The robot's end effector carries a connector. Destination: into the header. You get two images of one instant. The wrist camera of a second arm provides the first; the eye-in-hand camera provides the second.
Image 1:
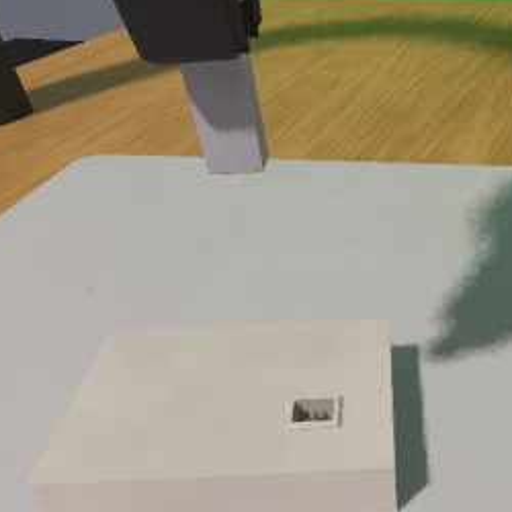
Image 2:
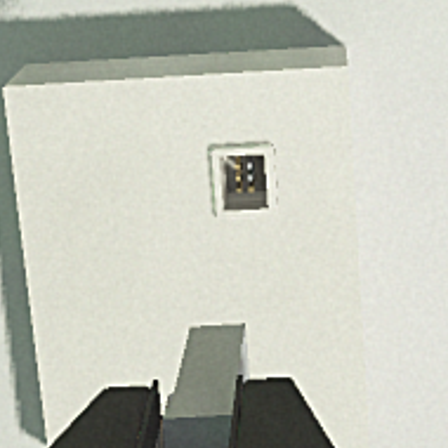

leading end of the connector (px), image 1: [240, 166]
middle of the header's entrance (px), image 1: [313, 409]
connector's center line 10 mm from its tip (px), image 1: [223, 94]
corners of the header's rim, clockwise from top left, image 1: [294, 400], [334, 398], [332, 420], [291, 421]
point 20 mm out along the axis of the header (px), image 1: [298, 336]
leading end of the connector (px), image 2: [220, 356]
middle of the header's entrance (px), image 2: [243, 182]
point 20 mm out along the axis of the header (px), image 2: [235, 227]
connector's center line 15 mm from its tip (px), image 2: [208, 422]
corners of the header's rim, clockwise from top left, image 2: [218, 156], [264, 153], [268, 208], [223, 211]
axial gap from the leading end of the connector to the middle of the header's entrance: 52.8 mm
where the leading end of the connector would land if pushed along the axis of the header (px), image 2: [245, 205]
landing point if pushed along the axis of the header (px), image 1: [295, 410]

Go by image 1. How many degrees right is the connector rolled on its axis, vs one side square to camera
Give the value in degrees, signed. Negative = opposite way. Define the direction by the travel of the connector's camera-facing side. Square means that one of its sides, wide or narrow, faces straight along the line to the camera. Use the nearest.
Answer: -14

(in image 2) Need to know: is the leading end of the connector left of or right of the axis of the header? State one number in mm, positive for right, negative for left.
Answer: +1.0
